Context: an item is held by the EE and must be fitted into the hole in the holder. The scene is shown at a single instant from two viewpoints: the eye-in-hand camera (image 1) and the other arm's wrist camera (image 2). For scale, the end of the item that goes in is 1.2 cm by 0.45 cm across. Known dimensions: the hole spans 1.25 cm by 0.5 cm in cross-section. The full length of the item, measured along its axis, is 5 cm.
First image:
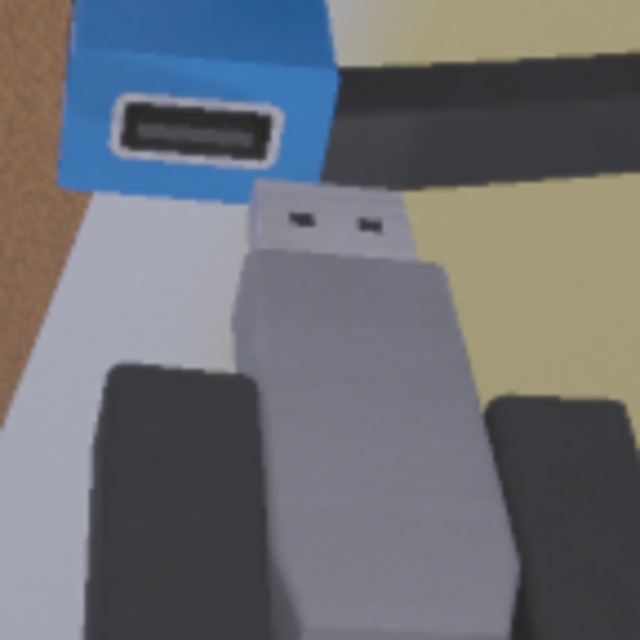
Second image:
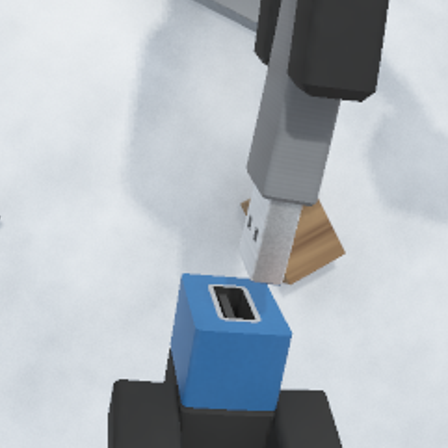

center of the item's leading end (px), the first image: (324,206)
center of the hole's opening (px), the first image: (196,131)
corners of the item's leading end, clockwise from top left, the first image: (254,176), (403,189), (392,236), (244,223)
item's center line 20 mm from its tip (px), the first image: (349,358)
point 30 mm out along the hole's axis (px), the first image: (202,369)
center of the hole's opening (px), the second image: (233,302)
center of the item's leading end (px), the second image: (258,268)
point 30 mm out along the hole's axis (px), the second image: (264,115)
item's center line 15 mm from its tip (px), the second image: (283,167)
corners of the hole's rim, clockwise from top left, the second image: (212,286), (242,288), (256,320), (223,318)
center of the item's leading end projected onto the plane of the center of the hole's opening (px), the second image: (247,330)
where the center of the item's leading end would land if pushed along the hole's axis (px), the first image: (315,136)

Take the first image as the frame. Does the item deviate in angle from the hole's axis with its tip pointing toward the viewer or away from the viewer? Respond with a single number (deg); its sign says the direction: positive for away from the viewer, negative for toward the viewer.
4

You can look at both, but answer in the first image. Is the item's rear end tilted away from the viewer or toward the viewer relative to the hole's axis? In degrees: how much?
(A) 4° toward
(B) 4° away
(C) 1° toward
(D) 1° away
A

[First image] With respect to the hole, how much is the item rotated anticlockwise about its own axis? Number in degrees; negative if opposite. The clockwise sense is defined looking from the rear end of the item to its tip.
-2

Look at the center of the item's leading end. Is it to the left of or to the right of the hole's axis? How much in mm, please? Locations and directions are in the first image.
9.8 mm right

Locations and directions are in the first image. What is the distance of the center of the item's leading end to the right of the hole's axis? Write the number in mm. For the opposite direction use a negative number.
9.8

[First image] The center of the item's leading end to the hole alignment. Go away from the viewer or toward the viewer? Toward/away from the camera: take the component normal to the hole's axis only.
toward

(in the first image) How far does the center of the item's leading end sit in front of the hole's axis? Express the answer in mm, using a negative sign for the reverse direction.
-1.6

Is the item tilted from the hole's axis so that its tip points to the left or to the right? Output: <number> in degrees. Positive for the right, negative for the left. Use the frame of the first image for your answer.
-1

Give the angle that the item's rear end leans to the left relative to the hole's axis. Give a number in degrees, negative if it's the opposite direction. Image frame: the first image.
-1
